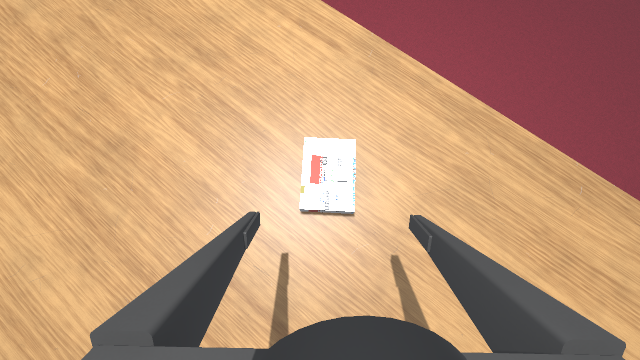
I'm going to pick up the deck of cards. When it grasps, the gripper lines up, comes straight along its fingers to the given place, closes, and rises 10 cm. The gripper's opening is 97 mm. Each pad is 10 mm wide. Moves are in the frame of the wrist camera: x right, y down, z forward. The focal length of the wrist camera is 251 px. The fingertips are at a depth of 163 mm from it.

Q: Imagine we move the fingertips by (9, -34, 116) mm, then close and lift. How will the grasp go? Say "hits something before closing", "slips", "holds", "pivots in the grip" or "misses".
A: holds

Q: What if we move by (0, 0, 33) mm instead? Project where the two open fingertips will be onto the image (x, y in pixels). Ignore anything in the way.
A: (270, 212) and (394, 214)

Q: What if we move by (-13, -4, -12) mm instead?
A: (233, 215) and (394, 218)

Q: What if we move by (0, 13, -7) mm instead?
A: (257, 240) and (413, 243)

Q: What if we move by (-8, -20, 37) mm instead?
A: (261, 186) and (382, 188)
